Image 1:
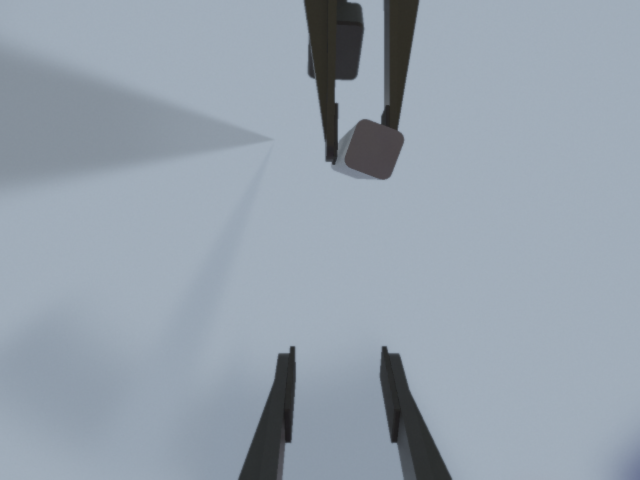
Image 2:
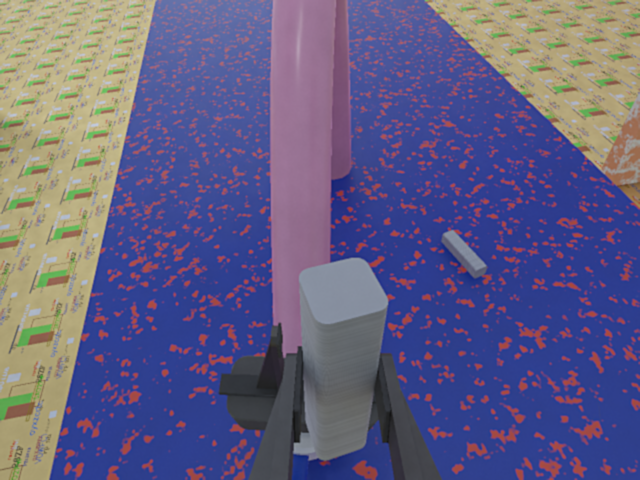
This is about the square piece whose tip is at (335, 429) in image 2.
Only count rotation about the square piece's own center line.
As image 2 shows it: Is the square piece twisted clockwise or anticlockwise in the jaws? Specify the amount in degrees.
18° anticlockwise
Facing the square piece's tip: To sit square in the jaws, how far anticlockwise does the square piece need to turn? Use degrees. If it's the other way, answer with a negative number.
18
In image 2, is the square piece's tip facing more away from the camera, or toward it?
Away
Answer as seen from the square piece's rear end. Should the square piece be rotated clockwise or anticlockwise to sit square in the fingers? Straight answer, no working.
Clockwise
